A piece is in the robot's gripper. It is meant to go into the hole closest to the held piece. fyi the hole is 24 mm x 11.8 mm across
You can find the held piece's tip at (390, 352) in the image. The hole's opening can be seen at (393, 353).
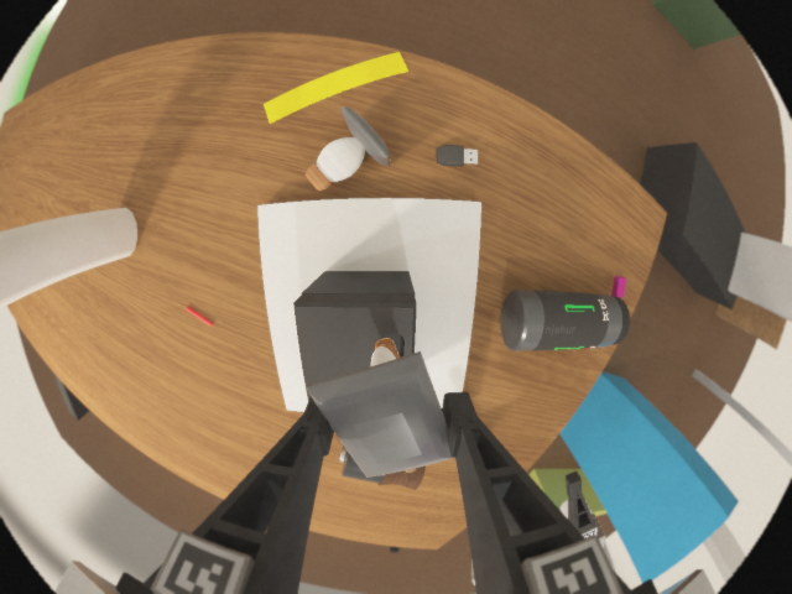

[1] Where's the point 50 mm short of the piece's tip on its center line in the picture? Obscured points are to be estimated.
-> (389, 421)
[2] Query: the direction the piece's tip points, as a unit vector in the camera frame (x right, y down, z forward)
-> [0.02, -0.31, 0.95]
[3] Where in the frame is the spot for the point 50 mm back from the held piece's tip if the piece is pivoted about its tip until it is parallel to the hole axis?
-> (389, 421)
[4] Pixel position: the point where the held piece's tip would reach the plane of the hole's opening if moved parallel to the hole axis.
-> (390, 343)
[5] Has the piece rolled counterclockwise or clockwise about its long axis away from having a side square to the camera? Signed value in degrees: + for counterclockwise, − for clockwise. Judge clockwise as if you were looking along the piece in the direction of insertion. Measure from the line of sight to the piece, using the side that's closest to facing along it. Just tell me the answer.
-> 21
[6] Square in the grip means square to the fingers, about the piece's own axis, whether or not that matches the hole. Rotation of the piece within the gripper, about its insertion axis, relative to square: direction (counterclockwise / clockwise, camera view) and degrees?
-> counterclockwise, 21°
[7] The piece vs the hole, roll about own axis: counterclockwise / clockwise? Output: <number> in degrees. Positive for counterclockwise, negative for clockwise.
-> 21
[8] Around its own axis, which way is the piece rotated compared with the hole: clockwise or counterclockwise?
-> Counterclockwise
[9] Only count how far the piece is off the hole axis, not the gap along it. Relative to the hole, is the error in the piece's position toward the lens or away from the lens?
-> Toward the lens
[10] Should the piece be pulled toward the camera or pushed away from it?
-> pushed
